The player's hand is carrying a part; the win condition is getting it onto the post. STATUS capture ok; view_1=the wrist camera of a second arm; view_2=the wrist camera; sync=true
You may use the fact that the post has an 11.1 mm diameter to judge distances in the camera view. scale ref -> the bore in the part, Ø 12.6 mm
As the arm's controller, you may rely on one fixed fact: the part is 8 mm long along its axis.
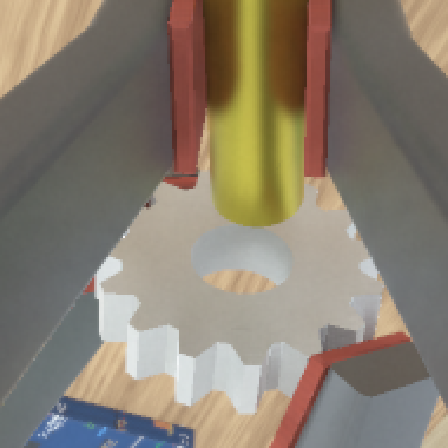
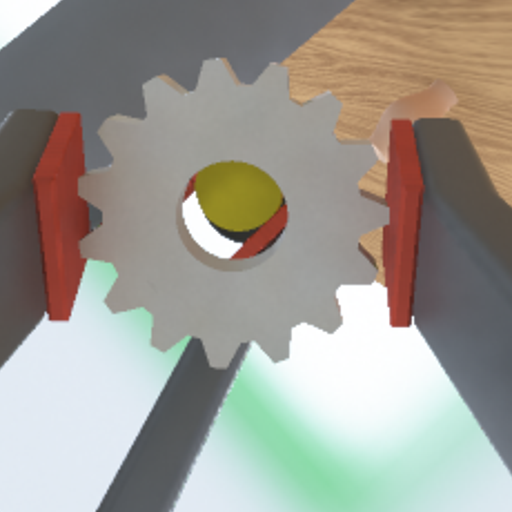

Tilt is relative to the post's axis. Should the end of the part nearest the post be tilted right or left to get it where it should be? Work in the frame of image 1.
left
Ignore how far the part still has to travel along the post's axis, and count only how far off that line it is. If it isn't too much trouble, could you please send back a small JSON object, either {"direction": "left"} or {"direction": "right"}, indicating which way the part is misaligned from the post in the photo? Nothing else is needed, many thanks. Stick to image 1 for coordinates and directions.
{"direction": "left"}
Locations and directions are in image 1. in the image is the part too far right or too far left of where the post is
too far left
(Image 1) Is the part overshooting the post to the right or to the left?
left
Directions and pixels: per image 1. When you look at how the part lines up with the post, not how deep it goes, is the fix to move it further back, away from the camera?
Yes
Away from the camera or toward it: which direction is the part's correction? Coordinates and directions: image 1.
Away from the camera.
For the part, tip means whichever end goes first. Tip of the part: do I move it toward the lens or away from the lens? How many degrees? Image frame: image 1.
Toward the lens, 6°
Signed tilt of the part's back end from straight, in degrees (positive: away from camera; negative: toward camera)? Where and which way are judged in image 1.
-6°
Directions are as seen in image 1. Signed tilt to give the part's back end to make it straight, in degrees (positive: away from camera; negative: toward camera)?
+6°
